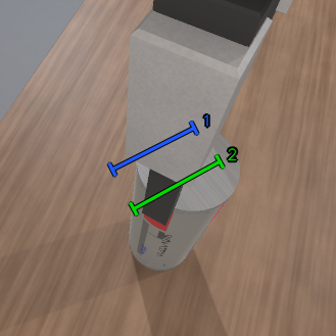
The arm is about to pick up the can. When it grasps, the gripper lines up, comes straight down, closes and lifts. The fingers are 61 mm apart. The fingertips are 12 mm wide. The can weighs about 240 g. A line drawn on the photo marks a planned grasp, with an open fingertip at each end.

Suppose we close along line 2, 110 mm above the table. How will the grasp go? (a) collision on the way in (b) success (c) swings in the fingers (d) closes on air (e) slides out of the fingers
b
